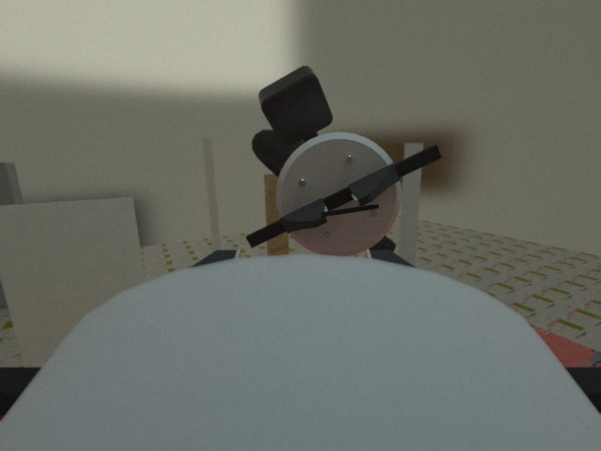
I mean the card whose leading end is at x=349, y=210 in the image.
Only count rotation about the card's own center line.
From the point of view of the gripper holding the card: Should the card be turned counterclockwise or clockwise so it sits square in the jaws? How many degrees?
Clockwise, 17 degrees
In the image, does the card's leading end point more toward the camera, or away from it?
Toward
